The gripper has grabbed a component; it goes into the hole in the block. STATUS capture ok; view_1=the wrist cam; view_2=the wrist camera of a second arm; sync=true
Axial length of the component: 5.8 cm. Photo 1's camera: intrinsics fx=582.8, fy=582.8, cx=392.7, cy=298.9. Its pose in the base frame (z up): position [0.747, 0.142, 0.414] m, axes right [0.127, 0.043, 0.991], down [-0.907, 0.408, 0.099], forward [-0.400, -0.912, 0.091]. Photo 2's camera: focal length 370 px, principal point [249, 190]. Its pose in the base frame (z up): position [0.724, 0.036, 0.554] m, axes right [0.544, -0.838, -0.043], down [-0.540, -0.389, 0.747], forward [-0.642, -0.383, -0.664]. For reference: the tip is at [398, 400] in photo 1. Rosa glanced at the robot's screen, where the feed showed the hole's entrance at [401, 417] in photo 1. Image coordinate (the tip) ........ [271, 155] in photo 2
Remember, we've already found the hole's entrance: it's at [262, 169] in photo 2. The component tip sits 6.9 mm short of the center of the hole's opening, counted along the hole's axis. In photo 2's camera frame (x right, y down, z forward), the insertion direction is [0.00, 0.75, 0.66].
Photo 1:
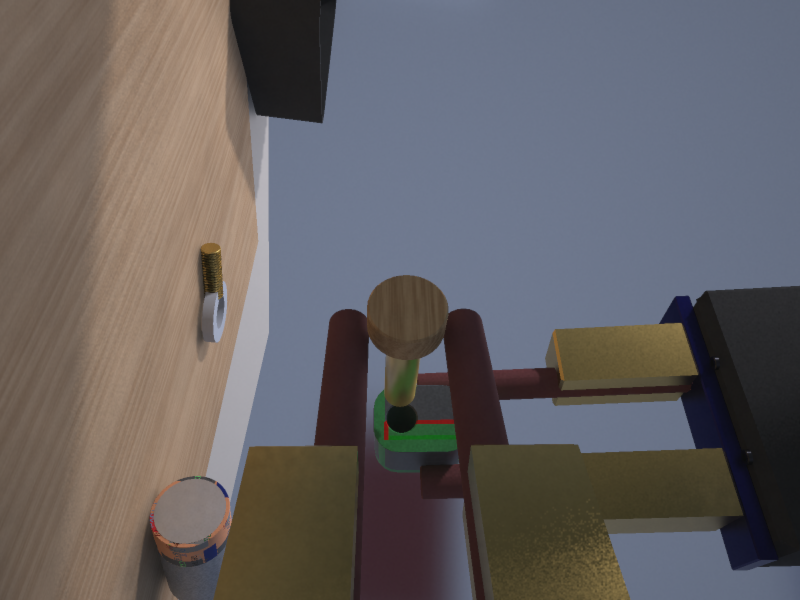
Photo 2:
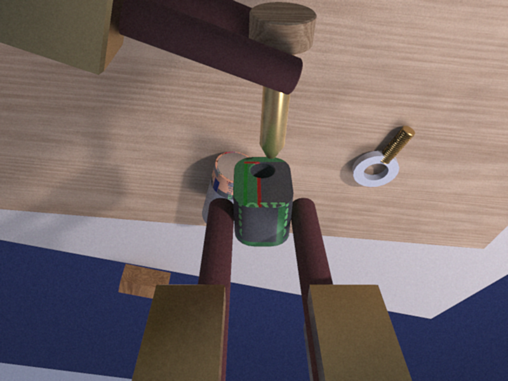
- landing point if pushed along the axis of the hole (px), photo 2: [270, 168]
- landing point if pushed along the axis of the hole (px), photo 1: [398, 408]
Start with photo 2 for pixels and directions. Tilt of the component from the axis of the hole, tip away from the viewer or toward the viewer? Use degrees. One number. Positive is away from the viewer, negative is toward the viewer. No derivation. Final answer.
1
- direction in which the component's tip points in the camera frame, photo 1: [-0.03, 0.57, 0.82]
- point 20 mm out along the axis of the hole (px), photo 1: [402, 394]
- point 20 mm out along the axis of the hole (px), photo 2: [263, 130]
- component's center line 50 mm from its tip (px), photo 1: [406, 322]
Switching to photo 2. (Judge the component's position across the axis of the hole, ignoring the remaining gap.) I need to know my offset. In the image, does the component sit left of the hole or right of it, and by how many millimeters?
Right of it, 4 mm
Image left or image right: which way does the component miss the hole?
Image right
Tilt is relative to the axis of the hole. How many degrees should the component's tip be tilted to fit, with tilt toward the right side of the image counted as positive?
2°
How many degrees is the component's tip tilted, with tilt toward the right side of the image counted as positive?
-2°
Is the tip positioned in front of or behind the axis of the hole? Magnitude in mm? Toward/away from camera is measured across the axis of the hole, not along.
behind, 1 mm
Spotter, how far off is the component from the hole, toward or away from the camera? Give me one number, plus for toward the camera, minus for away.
-1 mm
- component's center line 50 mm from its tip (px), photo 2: [281, 36]
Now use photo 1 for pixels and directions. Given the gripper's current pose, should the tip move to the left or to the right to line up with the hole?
right
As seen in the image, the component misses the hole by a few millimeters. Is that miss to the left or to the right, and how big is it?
To the left, 1 mm
